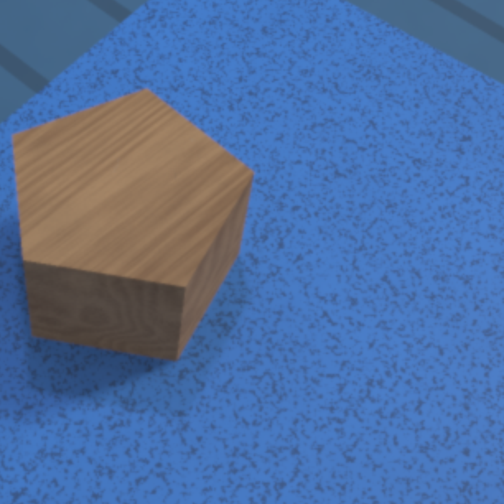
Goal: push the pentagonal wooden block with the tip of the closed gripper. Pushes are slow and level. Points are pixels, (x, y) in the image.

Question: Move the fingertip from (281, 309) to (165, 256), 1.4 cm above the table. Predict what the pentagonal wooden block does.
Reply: It slides along with almost no turn.

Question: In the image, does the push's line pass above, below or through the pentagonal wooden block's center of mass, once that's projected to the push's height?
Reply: Through it

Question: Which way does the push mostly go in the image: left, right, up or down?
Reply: left
